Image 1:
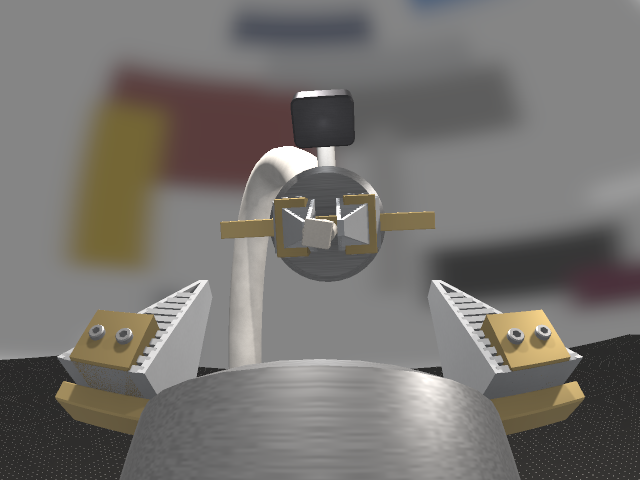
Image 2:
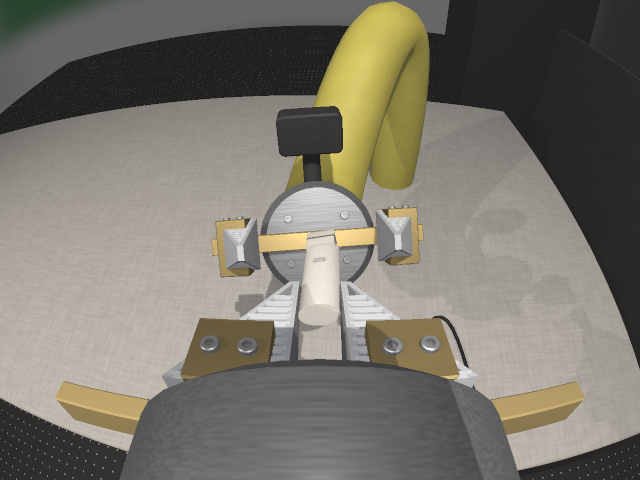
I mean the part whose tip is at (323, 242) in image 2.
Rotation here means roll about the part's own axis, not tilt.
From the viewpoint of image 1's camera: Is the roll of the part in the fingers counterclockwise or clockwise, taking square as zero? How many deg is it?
11.2° clockwise

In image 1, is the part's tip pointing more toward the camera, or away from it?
toward

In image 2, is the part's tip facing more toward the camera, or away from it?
away

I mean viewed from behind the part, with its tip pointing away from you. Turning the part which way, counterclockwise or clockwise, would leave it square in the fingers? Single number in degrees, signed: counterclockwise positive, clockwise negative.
-11.2
